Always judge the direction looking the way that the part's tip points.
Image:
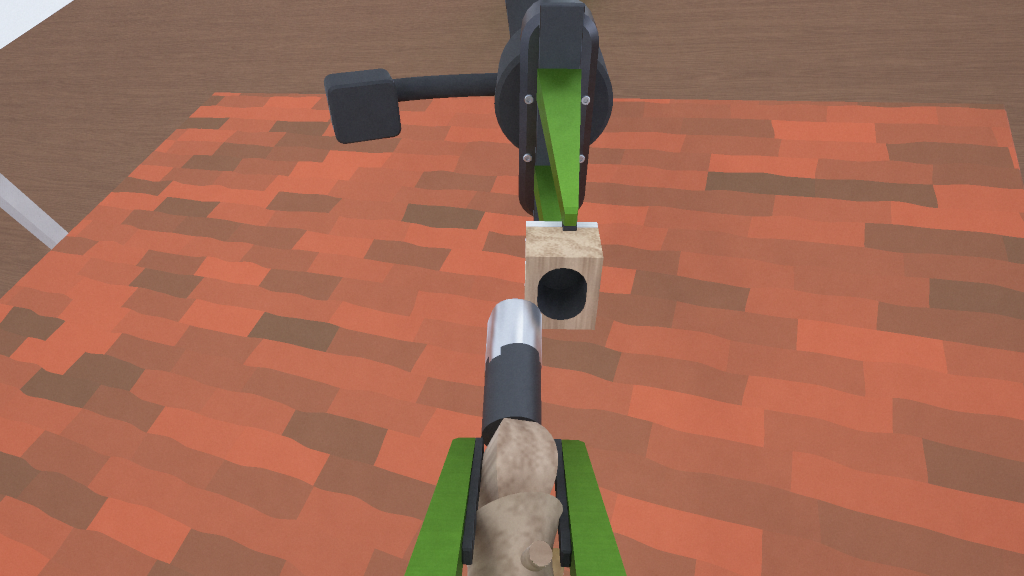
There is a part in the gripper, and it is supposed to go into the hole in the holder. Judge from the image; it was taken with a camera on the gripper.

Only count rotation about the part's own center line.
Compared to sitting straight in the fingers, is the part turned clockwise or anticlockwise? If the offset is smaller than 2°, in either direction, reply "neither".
clockwise
